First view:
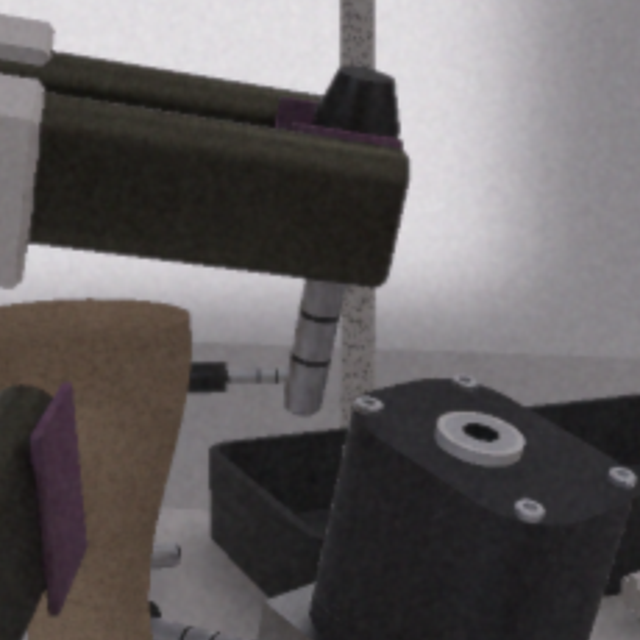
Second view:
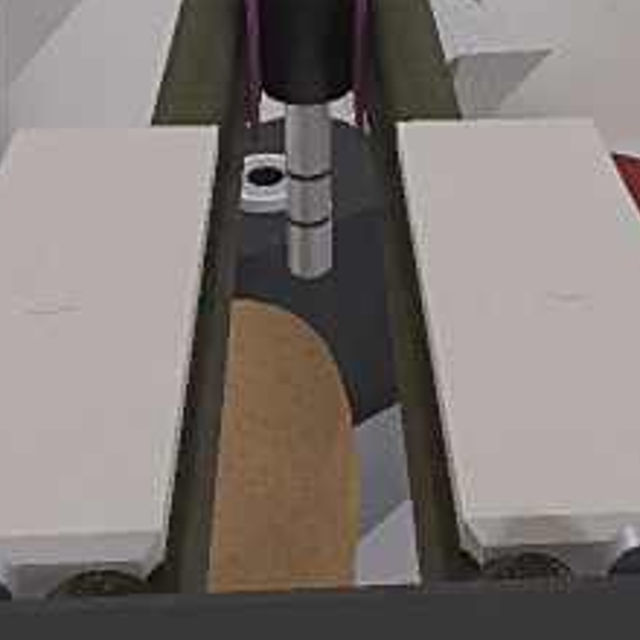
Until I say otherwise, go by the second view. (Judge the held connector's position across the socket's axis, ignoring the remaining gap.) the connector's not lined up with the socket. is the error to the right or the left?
to the right

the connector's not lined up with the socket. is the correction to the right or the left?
to the left

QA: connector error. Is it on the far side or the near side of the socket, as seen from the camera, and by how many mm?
Near side, 33 mm

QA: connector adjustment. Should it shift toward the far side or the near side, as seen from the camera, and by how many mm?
Far side, 33 mm

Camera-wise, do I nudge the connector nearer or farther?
farther
